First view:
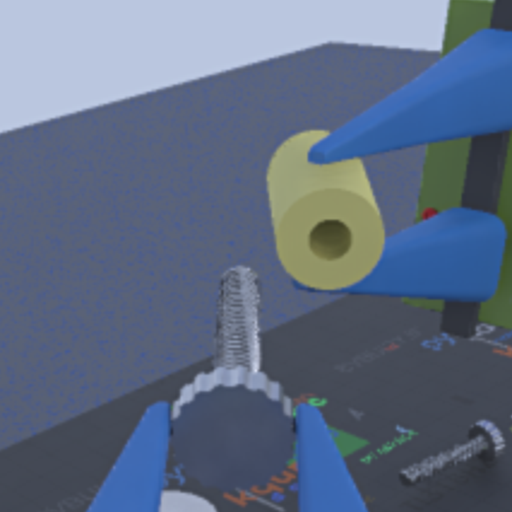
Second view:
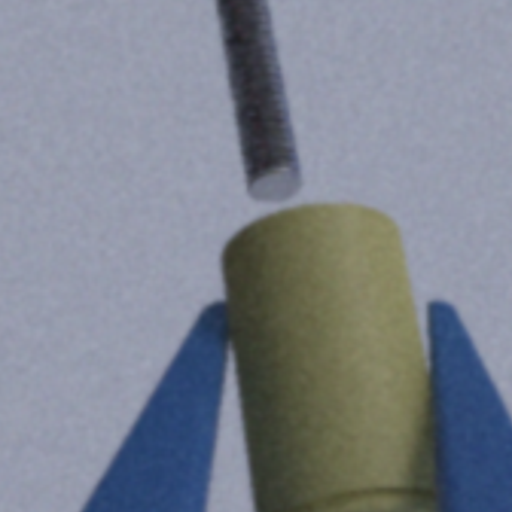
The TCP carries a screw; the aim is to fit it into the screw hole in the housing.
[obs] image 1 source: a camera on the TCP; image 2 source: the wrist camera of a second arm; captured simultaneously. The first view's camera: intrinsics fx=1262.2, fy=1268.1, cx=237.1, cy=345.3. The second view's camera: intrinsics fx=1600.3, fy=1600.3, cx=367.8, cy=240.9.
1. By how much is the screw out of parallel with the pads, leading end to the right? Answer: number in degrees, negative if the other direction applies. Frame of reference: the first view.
0
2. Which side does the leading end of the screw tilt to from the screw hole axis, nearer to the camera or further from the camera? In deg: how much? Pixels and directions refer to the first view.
0°
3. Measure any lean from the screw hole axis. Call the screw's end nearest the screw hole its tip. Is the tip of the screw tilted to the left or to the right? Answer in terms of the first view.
The tip is tilted to the right.
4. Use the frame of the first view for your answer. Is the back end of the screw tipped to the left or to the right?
left
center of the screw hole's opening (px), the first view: (330, 240)
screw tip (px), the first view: (240, 285)
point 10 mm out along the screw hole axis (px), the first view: (335, 259)
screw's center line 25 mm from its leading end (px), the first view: (237, 348)
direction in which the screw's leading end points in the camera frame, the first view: [0.02, -0.47, 0.88]
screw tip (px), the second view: (275, 188)
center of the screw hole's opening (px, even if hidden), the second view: (311, 250)
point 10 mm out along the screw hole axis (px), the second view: (299, 180)
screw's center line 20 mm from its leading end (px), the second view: (254, 74)
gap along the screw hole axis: 20.9 mm
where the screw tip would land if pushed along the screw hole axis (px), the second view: (296, 323)
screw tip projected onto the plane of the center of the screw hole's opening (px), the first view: (237, 242)
